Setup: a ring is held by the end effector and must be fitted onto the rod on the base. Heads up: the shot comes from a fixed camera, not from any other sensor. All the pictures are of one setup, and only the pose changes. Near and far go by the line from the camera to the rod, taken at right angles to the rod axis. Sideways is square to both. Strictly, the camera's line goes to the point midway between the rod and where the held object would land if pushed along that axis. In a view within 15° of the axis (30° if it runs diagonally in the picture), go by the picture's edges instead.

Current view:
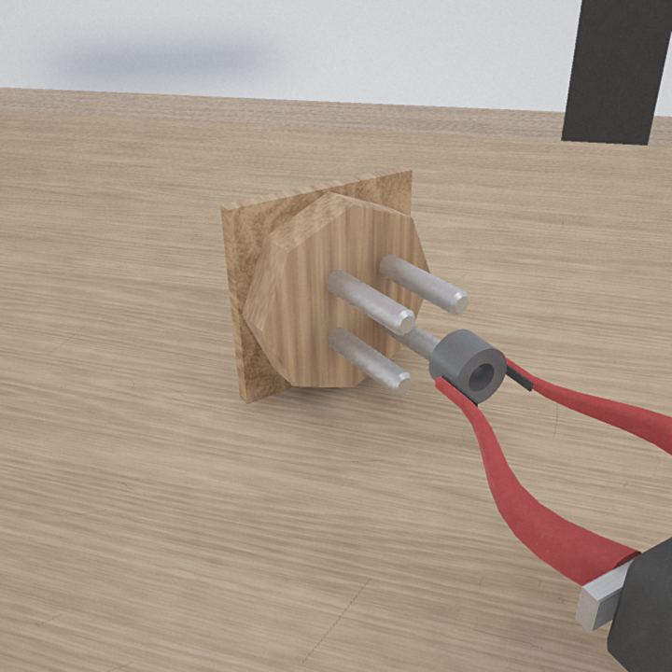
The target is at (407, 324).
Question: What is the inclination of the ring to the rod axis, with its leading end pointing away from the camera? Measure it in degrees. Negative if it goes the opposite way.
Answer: 4.0

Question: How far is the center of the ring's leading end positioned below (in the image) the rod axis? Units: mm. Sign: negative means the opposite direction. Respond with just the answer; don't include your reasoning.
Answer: 1.3
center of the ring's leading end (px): (453, 356)
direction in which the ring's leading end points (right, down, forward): [-0.48, -0.44, 0.76]

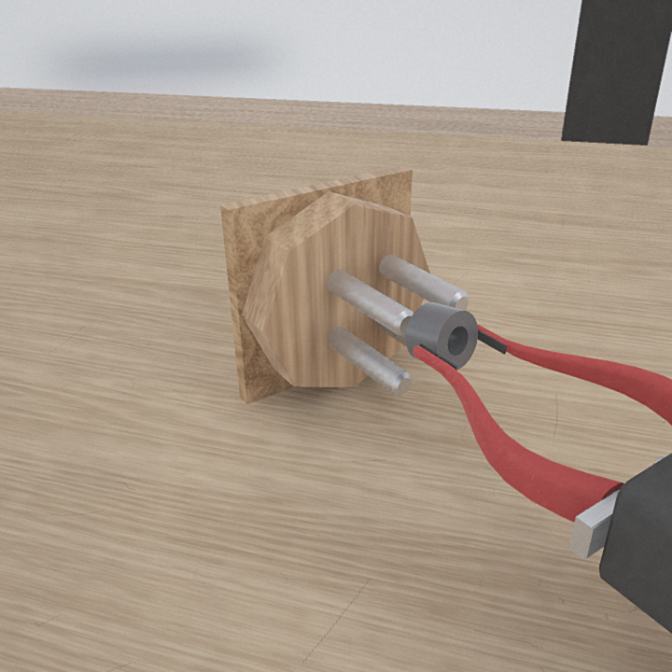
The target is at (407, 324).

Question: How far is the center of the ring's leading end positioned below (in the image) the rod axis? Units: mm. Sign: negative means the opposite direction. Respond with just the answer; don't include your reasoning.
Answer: -1.8
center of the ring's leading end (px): (426, 331)
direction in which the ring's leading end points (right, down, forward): [-0.63, -0.23, 0.74]

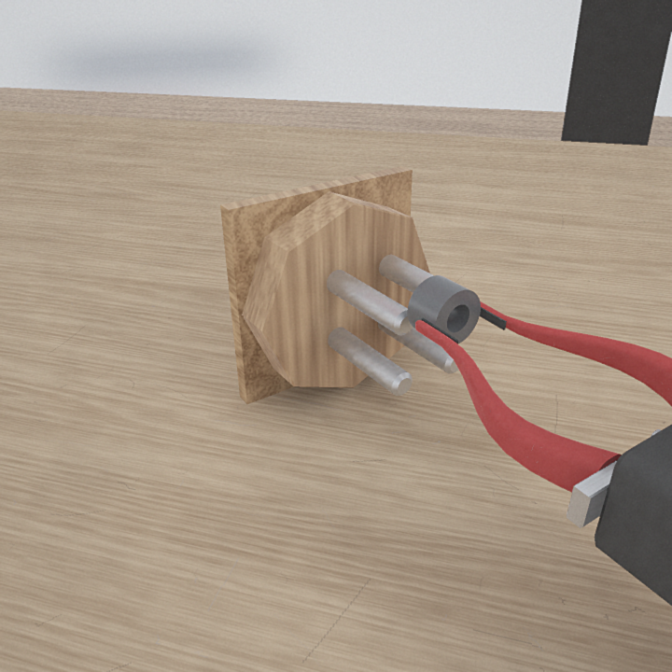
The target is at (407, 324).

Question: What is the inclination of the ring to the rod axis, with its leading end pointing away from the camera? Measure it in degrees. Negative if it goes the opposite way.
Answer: 0.0

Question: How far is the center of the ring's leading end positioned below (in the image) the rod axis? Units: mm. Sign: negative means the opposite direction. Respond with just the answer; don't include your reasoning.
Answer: -13.5
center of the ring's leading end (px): (429, 302)
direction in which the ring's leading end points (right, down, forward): [-0.56, -0.40, 0.72]

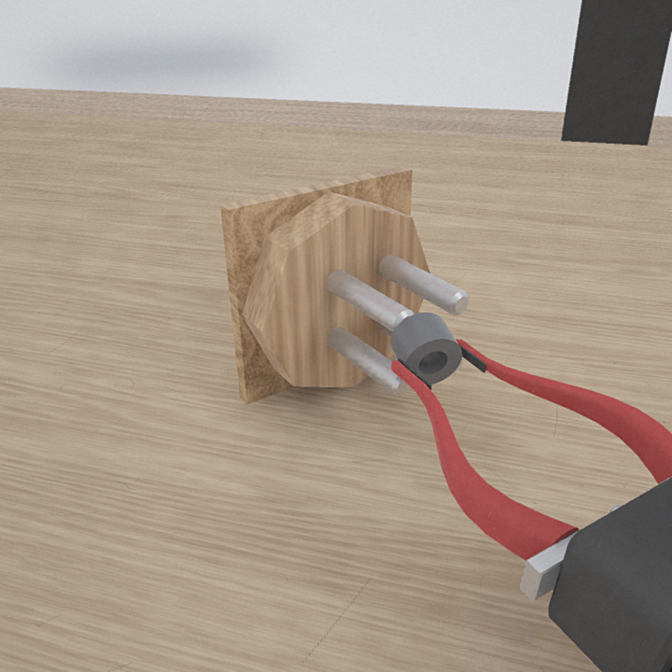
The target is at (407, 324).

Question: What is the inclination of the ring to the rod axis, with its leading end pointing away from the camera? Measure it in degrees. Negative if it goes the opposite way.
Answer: 7.1

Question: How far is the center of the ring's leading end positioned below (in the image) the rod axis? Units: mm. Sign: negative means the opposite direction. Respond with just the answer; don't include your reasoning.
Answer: 1.7
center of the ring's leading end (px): (417, 335)
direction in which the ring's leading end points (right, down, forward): [-0.26, -0.63, 0.73]

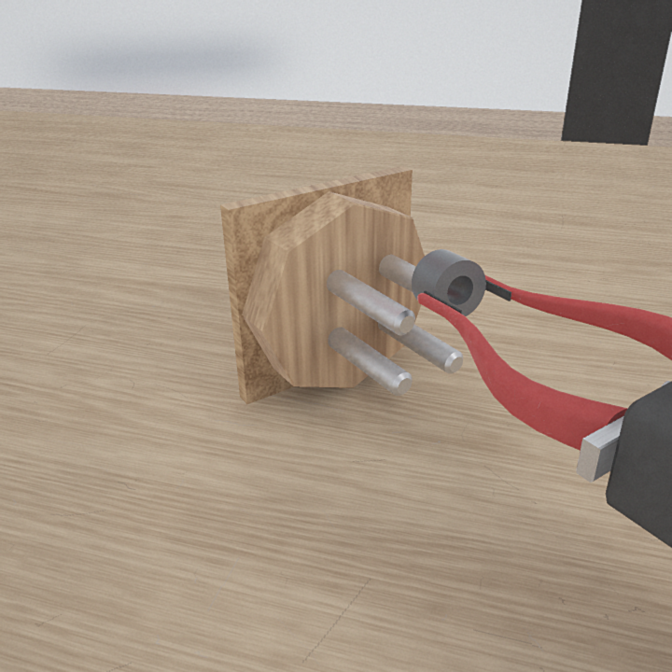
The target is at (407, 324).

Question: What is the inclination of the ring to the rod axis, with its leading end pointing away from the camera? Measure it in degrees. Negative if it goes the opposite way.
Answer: 10.6

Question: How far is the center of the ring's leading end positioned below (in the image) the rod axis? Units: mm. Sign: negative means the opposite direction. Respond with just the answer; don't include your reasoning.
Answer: -24.6
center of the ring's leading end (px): (436, 277)
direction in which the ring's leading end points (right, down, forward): [-0.42, -0.36, 0.83]

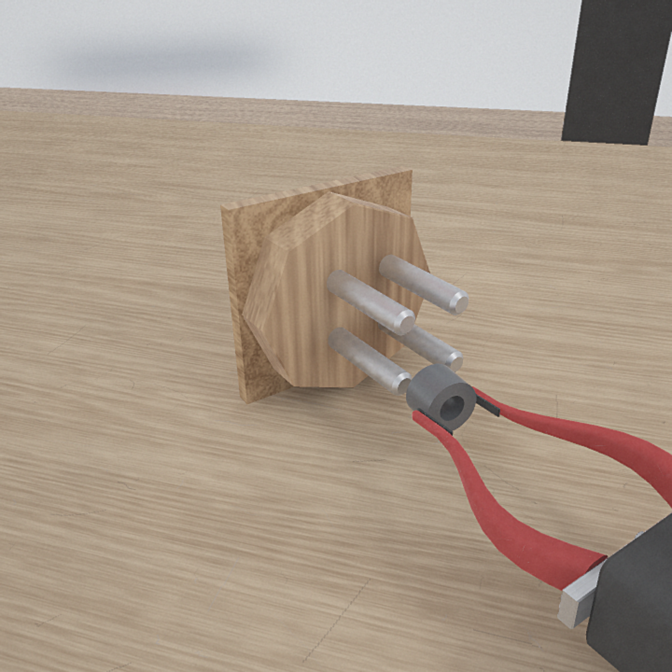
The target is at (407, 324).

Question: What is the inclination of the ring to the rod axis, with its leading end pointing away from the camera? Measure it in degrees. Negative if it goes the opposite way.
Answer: 6.3

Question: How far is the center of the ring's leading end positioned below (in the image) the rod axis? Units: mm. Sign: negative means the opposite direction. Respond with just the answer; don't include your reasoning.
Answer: 18.9
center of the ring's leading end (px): (429, 388)
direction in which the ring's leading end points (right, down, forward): [-0.44, -0.43, 0.79]

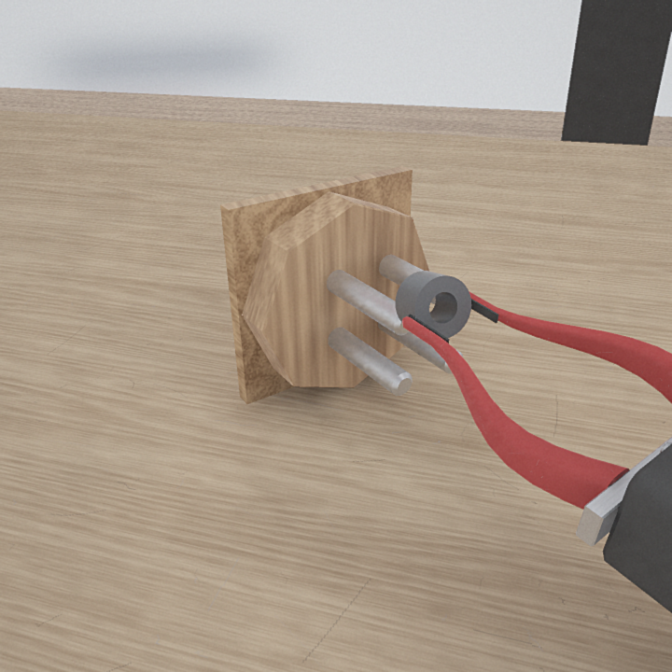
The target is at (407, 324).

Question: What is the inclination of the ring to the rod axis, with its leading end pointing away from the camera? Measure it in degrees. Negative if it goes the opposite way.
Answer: 19.3

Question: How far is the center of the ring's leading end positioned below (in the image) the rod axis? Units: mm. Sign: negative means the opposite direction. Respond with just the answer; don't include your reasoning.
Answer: -12.4
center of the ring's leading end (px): (422, 300)
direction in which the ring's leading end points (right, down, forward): [-0.36, -0.20, 0.91]
